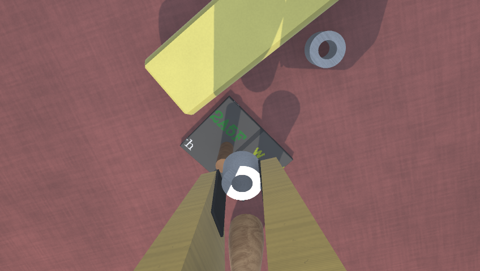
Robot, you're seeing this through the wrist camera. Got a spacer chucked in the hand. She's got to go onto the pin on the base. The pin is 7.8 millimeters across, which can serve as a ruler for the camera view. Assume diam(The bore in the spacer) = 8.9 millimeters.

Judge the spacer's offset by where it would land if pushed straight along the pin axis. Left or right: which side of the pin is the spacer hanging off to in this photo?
right
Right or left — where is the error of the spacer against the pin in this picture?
Right
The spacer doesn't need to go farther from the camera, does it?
Yes, it does.
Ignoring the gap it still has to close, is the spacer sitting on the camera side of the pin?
Yes
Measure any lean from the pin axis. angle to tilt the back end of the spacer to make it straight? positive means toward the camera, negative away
+5°
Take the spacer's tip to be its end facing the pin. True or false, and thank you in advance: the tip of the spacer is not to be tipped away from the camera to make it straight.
False
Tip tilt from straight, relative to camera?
5° toward the camera.
